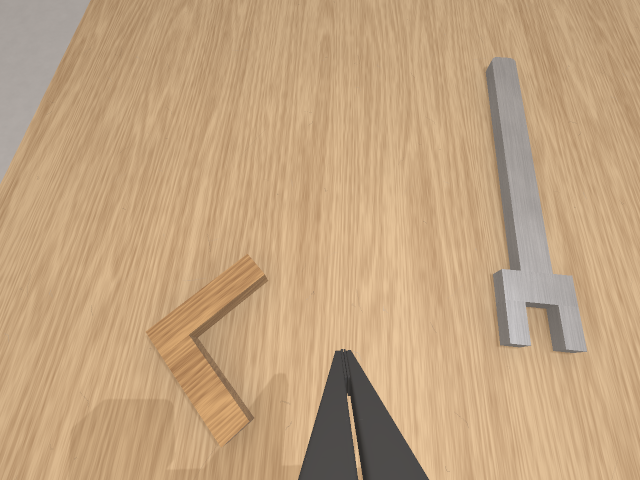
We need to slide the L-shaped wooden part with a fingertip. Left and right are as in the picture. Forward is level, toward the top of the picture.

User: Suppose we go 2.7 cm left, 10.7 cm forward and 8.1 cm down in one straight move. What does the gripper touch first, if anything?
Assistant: Nothing
